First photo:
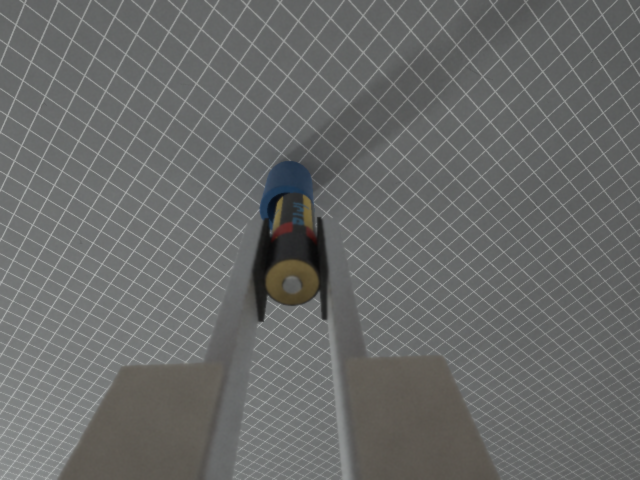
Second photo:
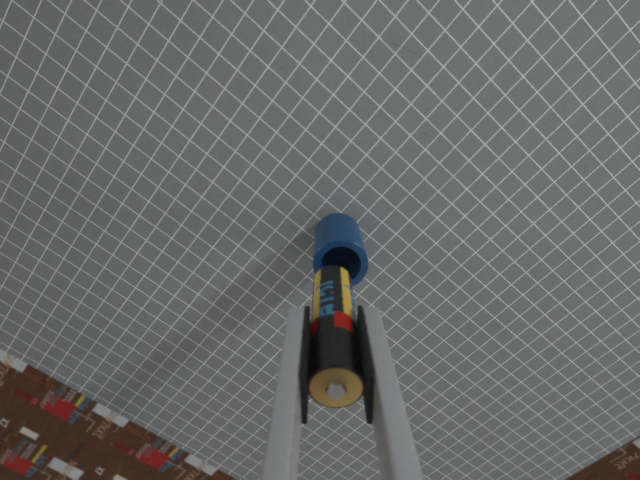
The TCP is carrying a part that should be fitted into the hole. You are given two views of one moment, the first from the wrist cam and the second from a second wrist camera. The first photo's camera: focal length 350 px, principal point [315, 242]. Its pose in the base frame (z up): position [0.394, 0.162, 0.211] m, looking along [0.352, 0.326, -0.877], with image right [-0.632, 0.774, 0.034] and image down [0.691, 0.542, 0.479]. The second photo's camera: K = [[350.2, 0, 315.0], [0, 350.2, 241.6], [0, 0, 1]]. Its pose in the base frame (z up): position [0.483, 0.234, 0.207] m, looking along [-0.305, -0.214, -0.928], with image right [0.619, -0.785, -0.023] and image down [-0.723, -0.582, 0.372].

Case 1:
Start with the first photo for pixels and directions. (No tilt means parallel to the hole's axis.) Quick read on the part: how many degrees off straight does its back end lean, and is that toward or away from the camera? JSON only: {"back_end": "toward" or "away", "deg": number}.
{"back_end": "toward", "deg": 3}

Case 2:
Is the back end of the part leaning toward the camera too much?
Yes

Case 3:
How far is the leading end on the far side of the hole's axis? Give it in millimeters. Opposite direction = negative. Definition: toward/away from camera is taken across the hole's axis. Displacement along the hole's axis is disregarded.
-4

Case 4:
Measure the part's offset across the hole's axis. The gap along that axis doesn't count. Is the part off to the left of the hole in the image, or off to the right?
It's off to the right.
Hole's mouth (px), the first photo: [287, 211]
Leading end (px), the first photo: [294, 210]
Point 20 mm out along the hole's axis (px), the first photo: [284, 234]
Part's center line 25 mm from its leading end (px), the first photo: [293, 239]
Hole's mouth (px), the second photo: [340, 265]
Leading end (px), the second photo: [332, 281]
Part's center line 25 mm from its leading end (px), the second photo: [333, 323]
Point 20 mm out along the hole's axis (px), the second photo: [343, 291]
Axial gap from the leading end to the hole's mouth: 7 mm
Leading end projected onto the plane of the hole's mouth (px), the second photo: [332, 273]
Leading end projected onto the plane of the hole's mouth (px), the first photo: [295, 203]

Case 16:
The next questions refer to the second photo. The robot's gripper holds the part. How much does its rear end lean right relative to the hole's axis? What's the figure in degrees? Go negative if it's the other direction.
-1
